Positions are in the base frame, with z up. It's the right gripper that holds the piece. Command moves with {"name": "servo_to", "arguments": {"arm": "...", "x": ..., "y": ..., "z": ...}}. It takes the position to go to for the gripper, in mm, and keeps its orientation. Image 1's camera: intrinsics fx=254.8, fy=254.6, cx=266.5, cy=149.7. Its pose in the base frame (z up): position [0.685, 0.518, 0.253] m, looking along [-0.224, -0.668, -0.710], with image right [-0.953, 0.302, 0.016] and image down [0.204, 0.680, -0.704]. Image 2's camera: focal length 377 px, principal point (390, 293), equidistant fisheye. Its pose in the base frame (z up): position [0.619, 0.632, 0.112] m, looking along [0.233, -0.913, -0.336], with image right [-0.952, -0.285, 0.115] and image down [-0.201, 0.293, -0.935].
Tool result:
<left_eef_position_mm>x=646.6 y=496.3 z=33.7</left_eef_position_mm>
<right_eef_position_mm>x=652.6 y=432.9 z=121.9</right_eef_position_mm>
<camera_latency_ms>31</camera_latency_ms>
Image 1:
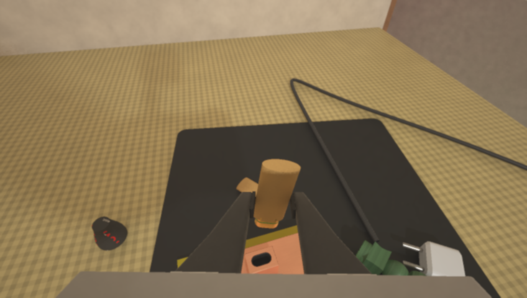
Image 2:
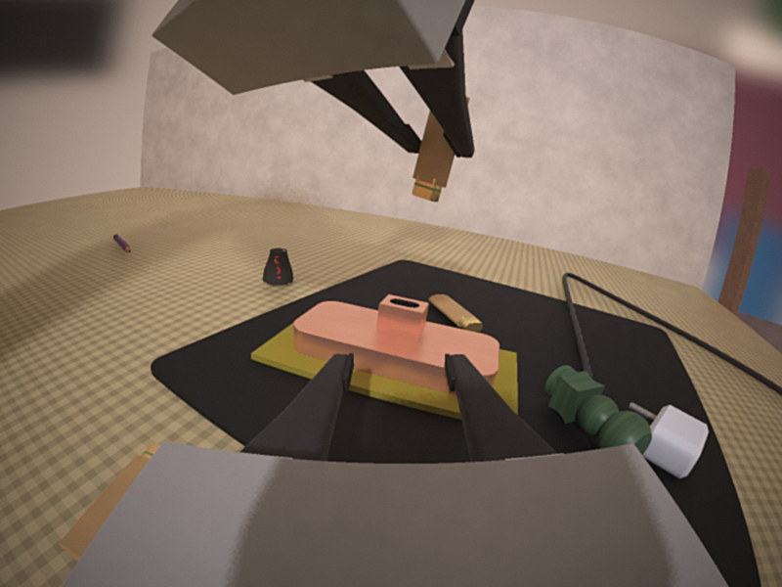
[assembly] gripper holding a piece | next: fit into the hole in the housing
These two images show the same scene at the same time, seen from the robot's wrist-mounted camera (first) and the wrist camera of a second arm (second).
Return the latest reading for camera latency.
31 ms

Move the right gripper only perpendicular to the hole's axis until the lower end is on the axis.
{"name": "servo_to", "arguments": {"arm": "right", "x": 655.9, "y": 432.7, "z": 121.9}}

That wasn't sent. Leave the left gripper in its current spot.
{"name": "servo_to", "arguments": {"arm": "left", "x": 646.6, "y": 496.3, "z": 33.7}}
